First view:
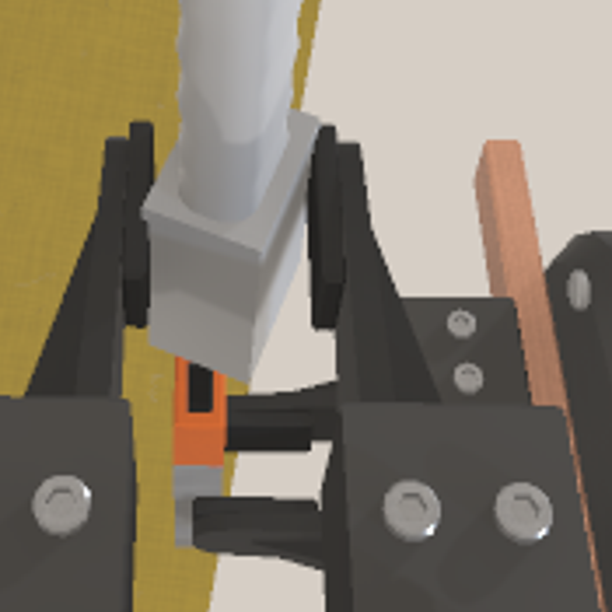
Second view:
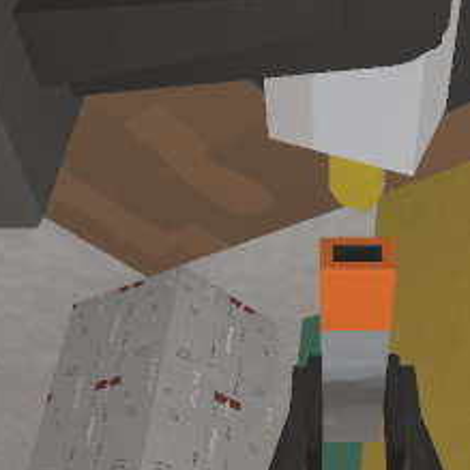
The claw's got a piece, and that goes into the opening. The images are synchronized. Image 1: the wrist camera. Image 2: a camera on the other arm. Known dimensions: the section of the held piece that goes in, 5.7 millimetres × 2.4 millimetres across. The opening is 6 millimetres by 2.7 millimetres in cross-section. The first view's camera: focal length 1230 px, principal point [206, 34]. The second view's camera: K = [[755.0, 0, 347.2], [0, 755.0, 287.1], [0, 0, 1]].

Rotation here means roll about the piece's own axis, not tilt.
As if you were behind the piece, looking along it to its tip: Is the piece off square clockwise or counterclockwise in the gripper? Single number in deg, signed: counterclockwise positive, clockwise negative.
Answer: -22
